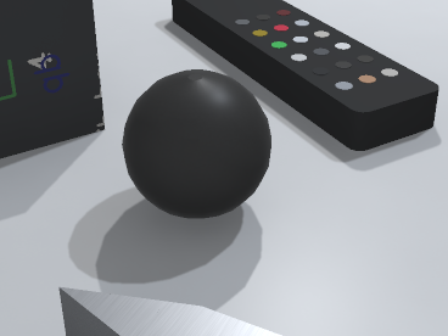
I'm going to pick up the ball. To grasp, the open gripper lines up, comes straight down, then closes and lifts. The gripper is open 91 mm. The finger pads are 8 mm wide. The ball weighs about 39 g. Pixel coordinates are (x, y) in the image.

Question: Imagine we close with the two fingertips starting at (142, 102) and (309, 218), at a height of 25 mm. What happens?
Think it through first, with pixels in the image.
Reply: Way in: clear.
The fingers overlap it by 25 mm from their tips.
Width at the pads: 49 mm
Once gripped, the pads press on it head-on.
Weight: about 39 g
Center of mass: (197, 144), 1 mm horizontally from the middle of where it's gripped
The pads can hold that.
Answer: It's held firmly, and lifts cleanly.
